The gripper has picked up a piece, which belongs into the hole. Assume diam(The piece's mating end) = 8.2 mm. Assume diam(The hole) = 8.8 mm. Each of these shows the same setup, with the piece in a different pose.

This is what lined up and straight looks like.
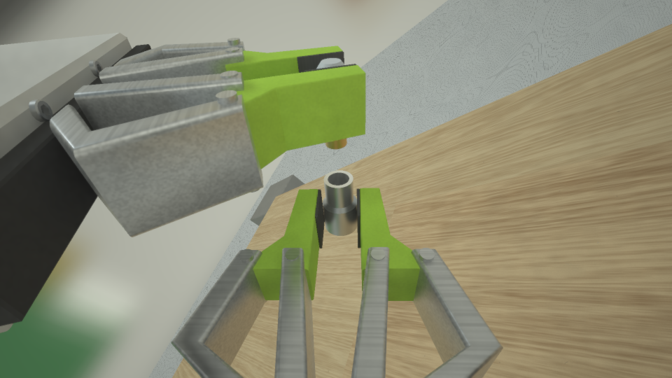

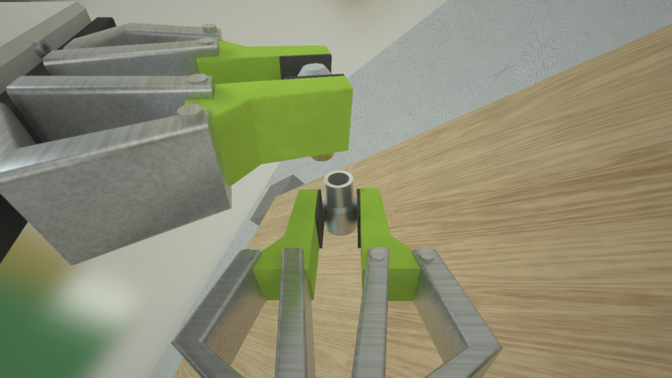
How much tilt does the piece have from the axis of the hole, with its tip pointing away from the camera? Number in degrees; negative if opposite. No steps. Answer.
0

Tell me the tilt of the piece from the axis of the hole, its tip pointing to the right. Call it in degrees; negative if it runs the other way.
0

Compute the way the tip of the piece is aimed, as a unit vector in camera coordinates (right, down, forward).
[0.06, 0.78, 0.62]

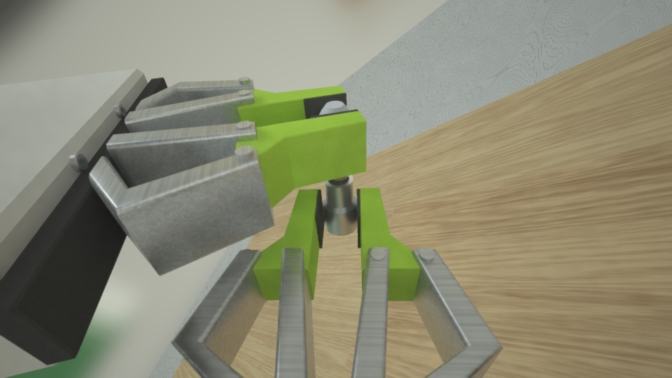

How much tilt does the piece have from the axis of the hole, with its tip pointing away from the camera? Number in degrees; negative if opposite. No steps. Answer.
0

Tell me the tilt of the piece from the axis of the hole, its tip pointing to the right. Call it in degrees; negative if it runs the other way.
0

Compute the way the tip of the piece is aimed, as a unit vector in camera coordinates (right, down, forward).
[0.06, 0.78, 0.62]

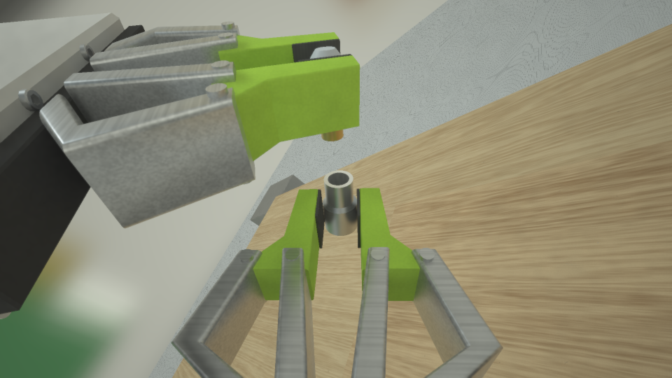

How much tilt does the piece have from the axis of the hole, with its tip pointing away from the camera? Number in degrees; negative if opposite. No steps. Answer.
-4

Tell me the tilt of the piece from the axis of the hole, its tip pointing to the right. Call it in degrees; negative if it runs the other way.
1

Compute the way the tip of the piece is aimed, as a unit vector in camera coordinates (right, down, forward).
[0.07, 0.82, 0.56]

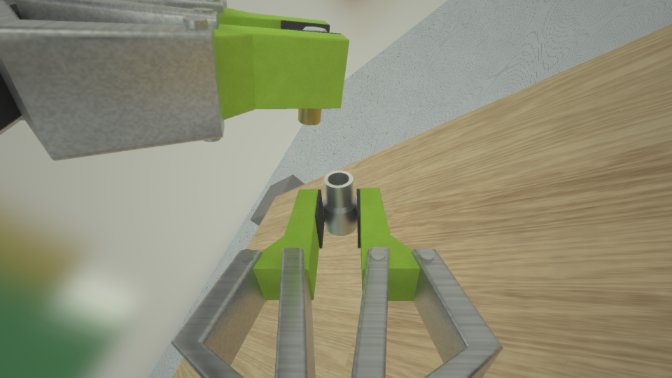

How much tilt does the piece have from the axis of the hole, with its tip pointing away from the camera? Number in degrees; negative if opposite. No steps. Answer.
-2

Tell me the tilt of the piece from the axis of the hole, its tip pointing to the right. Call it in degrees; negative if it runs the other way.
-10

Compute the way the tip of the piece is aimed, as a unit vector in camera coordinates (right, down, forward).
[-0.11, 0.81, 0.58]
